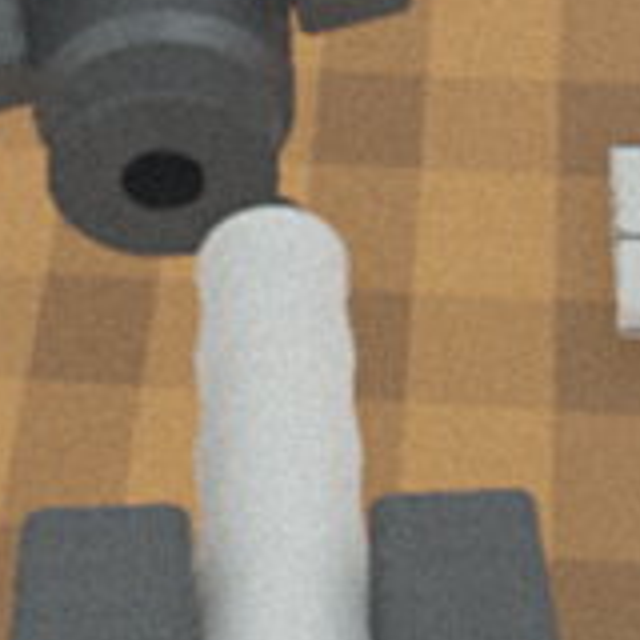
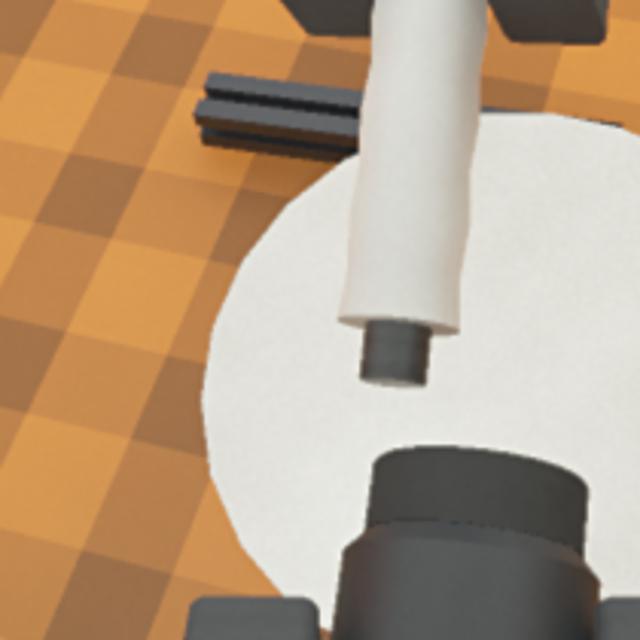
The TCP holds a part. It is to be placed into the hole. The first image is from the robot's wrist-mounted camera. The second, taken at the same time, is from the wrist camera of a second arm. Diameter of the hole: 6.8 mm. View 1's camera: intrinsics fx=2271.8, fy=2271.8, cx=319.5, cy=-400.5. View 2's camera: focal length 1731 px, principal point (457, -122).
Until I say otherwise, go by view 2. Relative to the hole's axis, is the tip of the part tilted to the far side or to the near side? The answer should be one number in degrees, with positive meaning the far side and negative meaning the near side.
8.5

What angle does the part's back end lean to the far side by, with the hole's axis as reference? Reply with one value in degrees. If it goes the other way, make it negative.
-8.5
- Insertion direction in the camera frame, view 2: [-0.12, 0.85, -0.52]
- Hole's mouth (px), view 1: (163, 180)
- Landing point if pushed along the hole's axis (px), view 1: (268, 160)
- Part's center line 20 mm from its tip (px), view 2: (416, 158)
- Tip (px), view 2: (392, 383)
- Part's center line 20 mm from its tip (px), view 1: (277, 417)

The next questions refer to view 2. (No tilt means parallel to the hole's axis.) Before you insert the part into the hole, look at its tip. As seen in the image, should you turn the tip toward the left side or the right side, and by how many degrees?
The left side, 1.6 degrees

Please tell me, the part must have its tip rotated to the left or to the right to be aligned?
To the left.
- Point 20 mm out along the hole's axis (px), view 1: (159, 391)
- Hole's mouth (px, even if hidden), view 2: (481, 473)
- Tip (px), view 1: (271, 224)
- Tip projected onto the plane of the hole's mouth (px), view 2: (382, 460)

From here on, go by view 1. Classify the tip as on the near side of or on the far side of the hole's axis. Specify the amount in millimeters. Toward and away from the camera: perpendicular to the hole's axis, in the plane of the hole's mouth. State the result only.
1.9 mm to the near side

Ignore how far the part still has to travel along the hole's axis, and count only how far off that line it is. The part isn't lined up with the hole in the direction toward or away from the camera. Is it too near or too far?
Too near

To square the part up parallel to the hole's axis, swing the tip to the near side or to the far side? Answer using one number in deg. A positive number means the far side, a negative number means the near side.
-8.6

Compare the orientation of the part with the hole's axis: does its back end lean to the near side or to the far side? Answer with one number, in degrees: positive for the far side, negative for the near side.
-8.6
